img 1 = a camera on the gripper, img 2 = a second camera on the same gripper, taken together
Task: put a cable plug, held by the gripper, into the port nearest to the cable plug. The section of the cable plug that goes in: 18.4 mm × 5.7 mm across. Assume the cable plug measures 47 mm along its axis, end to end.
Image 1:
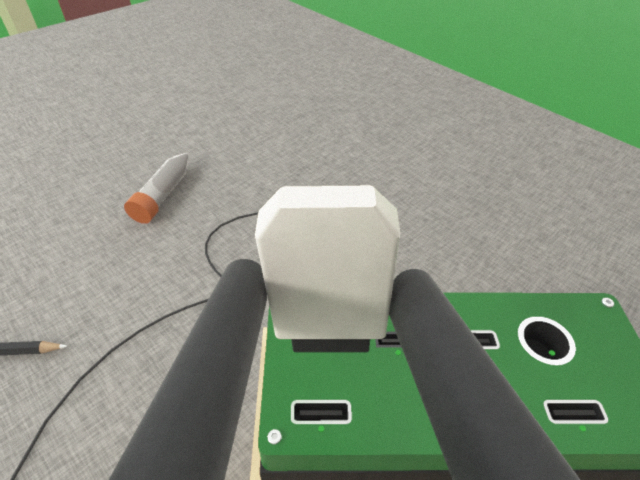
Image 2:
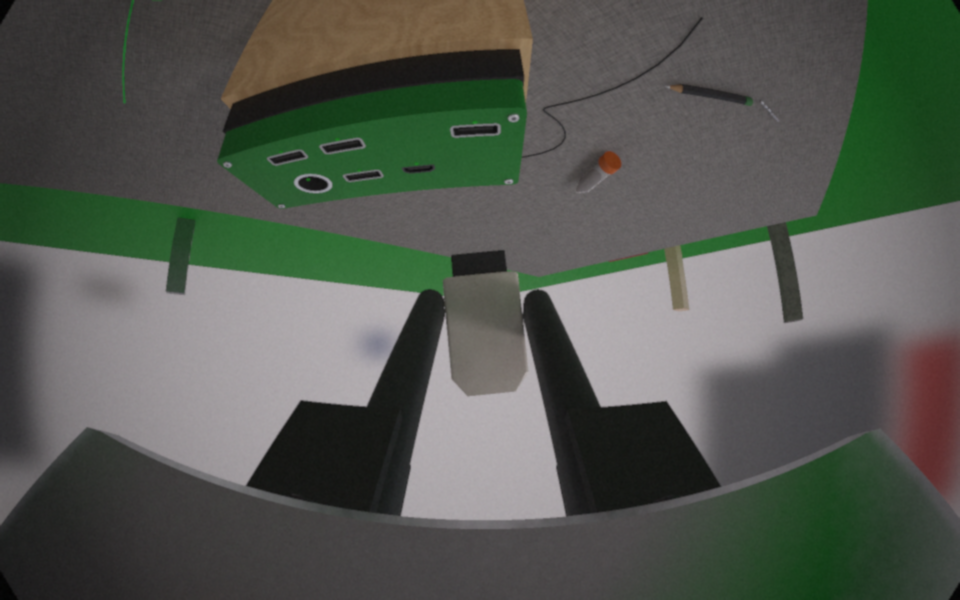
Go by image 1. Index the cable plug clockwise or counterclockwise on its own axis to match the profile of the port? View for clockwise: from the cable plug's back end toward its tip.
Counterclockwise
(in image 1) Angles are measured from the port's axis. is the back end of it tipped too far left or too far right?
left
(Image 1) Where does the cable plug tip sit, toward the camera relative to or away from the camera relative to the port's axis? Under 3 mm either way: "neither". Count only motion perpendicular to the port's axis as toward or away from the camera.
Toward
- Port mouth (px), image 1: (321, 411)
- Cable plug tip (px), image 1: (330, 342)
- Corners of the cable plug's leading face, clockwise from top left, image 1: (294, 332), (368, 332), (369, 353), (292, 352)
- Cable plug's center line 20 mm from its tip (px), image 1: (329, 293)
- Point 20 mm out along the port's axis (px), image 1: (322, 386)
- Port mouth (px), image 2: (475, 130)
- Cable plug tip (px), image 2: (477, 254)
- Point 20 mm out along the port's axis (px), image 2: (477, 169)
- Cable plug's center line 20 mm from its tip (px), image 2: (483, 311)
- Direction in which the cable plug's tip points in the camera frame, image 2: [-0.10, -0.98, 0.17]
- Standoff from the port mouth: 57.5 mm
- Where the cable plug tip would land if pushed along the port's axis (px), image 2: (472, 121)
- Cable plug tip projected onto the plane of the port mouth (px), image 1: (323, 430)
